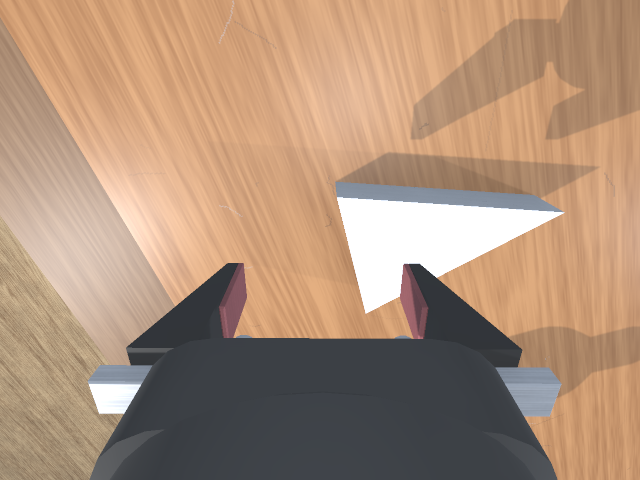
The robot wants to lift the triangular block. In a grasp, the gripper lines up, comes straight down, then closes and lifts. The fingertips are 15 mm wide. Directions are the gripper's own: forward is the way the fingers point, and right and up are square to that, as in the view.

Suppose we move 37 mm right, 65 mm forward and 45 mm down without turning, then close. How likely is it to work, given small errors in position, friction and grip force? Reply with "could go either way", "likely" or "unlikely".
could go either way

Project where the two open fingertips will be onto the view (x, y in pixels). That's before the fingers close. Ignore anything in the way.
(338, 290) and (437, 290)

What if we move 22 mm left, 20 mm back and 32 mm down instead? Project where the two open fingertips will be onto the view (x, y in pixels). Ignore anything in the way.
(180, 385) and (341, 386)
